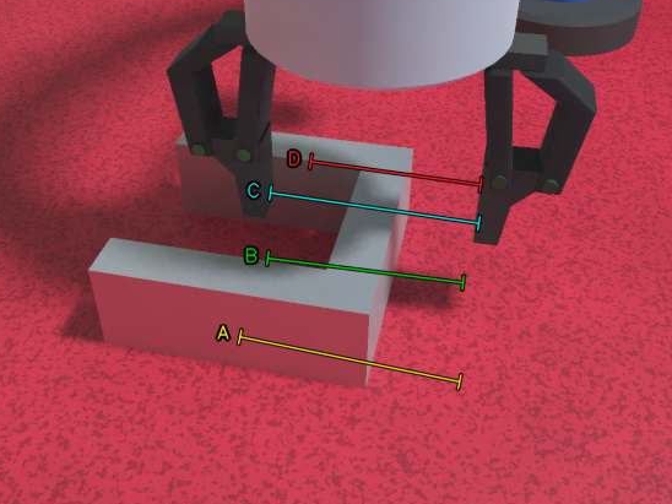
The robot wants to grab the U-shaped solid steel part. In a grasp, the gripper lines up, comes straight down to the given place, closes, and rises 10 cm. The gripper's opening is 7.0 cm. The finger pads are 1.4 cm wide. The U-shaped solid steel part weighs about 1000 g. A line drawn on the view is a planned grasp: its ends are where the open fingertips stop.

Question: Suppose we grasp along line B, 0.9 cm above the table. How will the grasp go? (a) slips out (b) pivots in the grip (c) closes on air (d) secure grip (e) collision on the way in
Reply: d
